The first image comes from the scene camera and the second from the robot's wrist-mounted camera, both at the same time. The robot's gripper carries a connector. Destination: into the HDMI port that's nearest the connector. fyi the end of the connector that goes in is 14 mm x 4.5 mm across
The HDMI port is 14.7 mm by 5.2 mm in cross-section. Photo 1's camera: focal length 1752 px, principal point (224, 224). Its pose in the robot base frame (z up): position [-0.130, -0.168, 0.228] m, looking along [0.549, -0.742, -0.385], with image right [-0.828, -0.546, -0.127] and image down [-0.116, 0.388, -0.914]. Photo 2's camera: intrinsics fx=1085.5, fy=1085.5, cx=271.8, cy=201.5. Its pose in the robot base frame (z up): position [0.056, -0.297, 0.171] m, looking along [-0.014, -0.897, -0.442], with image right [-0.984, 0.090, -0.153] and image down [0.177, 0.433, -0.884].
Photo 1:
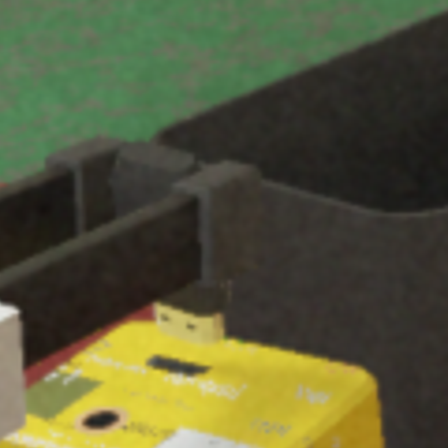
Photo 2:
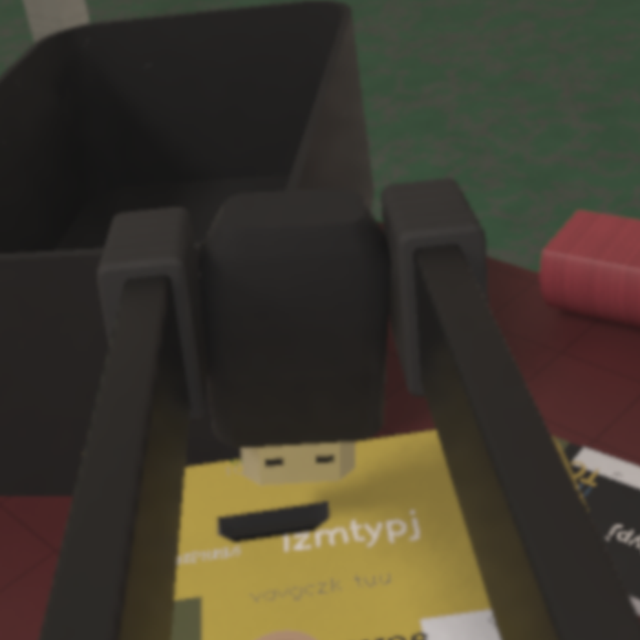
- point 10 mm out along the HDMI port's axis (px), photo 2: (261, 462)
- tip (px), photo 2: (298, 469)

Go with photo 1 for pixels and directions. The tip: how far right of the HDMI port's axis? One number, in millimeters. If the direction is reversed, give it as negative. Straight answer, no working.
+3

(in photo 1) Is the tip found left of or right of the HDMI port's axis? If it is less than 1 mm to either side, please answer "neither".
right
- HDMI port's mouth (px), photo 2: (273, 522)
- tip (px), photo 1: (187, 333)
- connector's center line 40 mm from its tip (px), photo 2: (293, 211)
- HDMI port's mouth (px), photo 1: (175, 366)
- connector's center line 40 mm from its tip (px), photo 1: (157, 157)
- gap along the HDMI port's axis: 8 mm
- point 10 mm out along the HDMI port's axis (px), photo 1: (168, 320)

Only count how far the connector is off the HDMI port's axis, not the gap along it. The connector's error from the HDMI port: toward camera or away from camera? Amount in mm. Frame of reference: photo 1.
Toward camera, 3 mm.

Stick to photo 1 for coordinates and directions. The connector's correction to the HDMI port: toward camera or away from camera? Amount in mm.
Away from camera, 3 mm.
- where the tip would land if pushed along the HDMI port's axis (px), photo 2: (307, 518)
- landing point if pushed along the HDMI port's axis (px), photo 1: (193, 370)

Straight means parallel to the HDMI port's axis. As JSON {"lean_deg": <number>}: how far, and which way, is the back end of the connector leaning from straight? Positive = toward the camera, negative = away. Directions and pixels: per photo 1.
{"lean_deg": 12}

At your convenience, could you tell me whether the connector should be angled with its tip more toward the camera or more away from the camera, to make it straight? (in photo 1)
Toward
